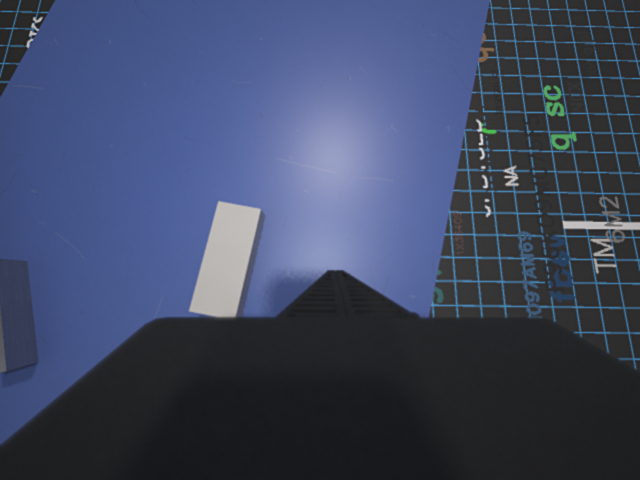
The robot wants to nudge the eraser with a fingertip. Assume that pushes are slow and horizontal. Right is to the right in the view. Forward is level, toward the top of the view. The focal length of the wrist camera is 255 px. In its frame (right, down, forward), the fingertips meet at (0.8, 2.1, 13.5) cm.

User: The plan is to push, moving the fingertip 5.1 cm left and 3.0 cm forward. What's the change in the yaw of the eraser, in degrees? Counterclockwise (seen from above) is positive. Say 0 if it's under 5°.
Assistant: 28
